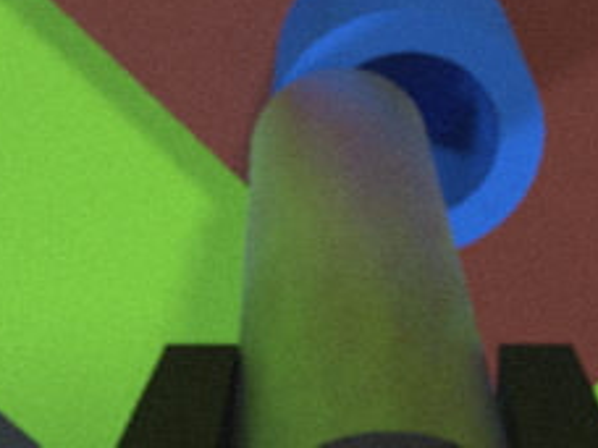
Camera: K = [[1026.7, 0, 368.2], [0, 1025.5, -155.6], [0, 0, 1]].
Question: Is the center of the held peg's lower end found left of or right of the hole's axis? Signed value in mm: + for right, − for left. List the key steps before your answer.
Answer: Tip at [339, 149], hole at [406, 138]
Gap along the axis ≈ 0.7 mm
Pushed straight in, it lands at [339, 144]
Its miss has a component of 67.8 px left
Scale that way ≈ 11.92 px/mm
Offset = 67.8 / 11.92 = 5.7 mm
Answer: -5.7
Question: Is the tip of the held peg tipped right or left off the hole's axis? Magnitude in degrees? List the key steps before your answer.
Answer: Tip at [339, 149]
30 mm back along its center line: [366, 429]
If it were straight, that would be at [343, 436]
The difference has a component of 23.3 px right
At about 18.26 px/mm, that's 23.3 / 18.26 = 1.3 mm
Its rear end leans asin(1.3 / 30) = 2° that way, so its tip points left
Answer: Left, 2 degrees
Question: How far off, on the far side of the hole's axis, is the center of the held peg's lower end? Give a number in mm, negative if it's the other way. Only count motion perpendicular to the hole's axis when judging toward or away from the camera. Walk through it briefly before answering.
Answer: Tip at [339, 149], hole at [406, 138]
Gap along the axis ≈ 0.7 mm
Pushed straight in, it lands at [339, 144]
Its miss has a component of 1.2 px away from the camera
Scale that way ≈ 10.74 px/mm
Offset = 1.2 / 10.74 = 0.1 mm
Answer: 0.1
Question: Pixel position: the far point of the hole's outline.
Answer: [412, 220]
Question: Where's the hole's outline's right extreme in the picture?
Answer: [500, 130]
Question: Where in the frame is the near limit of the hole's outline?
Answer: [400, 51]
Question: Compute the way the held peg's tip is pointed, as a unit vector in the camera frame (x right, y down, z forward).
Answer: [-0.08, -0.22, 0.97]
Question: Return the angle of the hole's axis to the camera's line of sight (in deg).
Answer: 30 degrees
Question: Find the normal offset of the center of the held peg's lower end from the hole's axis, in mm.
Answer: 5.7 mm
